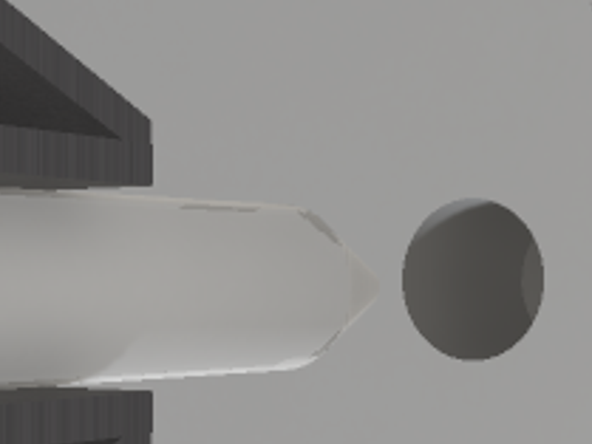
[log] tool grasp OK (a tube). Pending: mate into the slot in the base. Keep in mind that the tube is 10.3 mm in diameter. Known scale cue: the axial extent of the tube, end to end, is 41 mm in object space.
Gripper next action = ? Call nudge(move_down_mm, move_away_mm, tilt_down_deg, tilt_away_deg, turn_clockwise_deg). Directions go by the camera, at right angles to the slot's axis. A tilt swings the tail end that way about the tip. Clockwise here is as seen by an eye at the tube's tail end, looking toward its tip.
nudge(-0.5, 0.0, 0, 0, 0)
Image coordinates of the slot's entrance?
[471, 279]
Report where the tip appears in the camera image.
[363, 286]
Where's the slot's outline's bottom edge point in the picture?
[470, 360]
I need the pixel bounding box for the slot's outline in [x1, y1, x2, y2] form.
[402, 198, 544, 360]
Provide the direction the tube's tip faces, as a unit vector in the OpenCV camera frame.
[0.59, 0.00, 0.80]
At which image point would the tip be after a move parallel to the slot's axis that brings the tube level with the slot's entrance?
[471, 286]
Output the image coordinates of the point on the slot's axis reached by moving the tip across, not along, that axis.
[363, 278]
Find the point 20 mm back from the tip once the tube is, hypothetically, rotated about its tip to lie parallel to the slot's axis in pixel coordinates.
[169, 286]
